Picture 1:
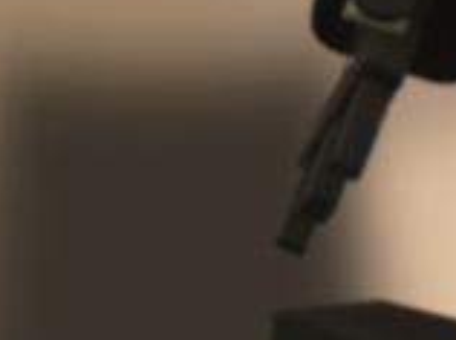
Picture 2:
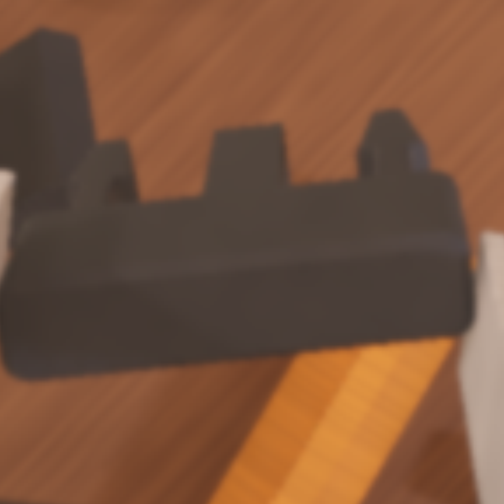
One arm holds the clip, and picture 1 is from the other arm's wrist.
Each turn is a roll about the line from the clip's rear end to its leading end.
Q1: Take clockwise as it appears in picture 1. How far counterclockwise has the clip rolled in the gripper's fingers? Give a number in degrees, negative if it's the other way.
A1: -14

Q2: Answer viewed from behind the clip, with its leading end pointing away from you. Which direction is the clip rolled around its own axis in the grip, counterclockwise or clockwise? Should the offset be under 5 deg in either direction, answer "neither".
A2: Counterclockwise

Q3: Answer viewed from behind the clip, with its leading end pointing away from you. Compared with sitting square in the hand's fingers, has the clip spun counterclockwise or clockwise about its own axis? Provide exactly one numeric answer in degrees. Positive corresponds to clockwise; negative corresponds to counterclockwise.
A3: -14

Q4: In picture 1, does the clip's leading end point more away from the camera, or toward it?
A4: Toward

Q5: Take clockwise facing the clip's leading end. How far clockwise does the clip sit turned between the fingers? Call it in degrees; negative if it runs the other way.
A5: 14
